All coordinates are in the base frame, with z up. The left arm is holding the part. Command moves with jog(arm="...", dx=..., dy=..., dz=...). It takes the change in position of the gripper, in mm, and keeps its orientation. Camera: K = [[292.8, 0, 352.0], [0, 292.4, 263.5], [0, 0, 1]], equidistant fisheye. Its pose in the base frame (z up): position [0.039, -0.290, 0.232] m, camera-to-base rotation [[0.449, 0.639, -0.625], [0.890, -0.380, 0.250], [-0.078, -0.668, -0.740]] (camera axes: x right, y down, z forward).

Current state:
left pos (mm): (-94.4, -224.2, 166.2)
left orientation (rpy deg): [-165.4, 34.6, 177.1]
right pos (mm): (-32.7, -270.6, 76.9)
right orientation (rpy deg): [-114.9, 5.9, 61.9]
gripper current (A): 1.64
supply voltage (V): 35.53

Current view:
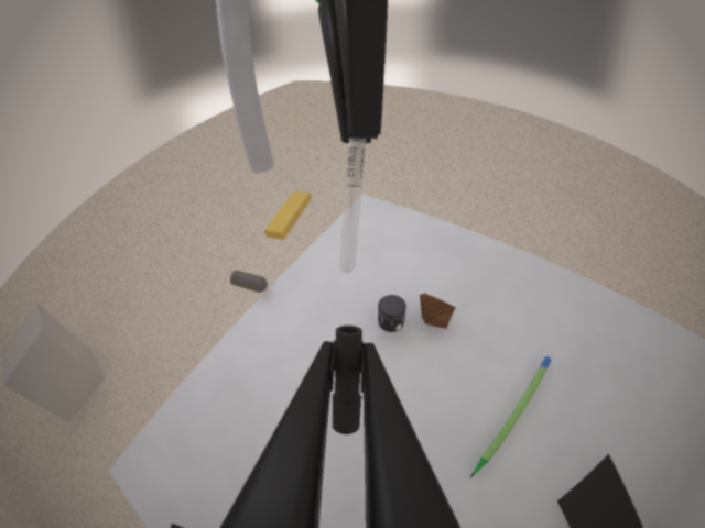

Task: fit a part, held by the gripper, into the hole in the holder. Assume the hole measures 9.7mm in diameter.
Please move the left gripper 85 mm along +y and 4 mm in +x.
jog(arm="left", dx=4.0, dy=85.0, dz=0.0)
